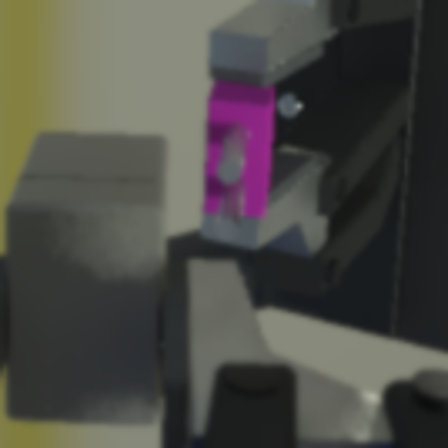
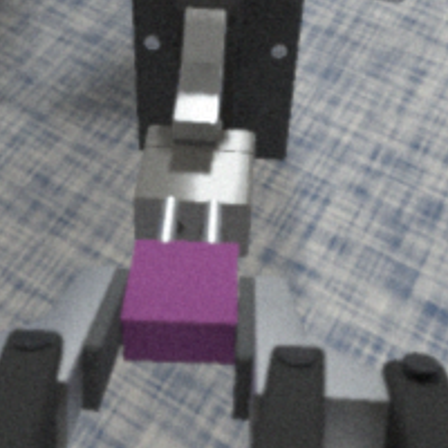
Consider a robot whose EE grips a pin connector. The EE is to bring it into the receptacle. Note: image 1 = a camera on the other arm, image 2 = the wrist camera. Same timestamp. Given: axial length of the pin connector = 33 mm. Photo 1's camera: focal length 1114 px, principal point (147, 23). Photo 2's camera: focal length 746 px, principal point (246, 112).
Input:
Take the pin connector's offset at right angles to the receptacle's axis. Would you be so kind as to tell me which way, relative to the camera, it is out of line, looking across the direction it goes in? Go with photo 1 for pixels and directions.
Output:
Toward the camera
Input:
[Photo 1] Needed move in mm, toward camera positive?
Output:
-0.7 mm
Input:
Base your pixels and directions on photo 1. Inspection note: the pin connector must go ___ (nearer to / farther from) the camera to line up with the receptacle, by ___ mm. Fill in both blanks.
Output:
Farther from, 0.7 mm
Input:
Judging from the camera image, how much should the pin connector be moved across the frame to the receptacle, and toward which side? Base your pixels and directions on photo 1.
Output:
16.0 mm toward the left
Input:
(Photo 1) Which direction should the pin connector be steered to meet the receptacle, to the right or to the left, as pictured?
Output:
It should be steered to the left.
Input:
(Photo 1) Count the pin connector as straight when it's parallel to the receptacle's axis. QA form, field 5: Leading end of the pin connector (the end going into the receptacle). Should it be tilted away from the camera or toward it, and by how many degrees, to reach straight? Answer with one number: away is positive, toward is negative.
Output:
-2°
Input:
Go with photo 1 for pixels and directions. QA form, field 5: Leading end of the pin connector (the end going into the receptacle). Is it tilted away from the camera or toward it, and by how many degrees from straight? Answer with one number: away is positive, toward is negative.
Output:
2°
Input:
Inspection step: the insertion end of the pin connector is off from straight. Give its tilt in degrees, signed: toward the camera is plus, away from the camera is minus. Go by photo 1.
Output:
-2°
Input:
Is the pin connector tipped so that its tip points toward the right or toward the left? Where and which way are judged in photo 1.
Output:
Its tip points toward the left.
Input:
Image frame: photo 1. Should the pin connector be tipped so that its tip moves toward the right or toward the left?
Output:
Its tip should move toward the right.
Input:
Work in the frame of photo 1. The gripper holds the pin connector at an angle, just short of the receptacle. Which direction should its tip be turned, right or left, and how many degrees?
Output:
Right, 7 degrees
